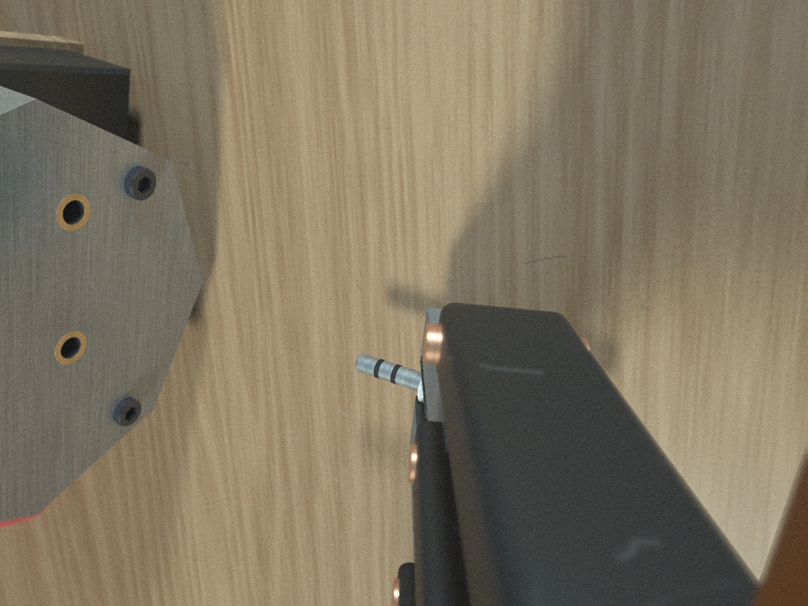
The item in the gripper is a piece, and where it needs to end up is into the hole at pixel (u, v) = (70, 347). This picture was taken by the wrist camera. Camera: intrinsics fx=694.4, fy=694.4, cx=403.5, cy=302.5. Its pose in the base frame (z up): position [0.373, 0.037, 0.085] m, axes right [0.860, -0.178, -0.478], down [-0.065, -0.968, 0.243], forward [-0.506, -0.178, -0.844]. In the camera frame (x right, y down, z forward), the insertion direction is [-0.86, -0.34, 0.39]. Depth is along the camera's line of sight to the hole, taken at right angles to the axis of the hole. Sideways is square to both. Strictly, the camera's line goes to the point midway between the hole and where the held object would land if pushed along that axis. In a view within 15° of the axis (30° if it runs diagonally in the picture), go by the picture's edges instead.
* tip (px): [358, 361]
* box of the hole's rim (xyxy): [60, 336, 81, 358]
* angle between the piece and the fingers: 61°
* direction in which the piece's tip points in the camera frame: [-0.88, -0.25, 0.41]
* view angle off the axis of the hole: 46°
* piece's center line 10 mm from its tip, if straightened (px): [405, 382]
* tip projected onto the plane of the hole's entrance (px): [181, 281]

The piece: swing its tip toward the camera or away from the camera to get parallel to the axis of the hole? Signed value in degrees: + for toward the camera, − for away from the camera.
3

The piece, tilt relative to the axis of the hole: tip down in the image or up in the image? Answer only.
down

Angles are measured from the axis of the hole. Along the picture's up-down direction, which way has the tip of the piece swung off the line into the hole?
Downward

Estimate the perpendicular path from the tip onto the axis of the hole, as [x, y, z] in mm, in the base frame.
[-2.9, -6.4, 26.2]

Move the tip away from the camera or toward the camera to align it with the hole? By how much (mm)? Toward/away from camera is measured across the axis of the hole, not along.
toward, 17.3 mm

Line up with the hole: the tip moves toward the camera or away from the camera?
toward

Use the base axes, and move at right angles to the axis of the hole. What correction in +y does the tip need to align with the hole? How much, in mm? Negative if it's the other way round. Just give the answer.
-6.4

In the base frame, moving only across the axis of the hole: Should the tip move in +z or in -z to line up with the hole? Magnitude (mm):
+z, 26.2 mm

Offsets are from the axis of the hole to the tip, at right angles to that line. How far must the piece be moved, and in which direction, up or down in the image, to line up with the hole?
20.9 mm down

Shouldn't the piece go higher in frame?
No

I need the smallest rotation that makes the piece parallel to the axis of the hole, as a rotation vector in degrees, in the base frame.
[0, 0, -6]
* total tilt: 6°
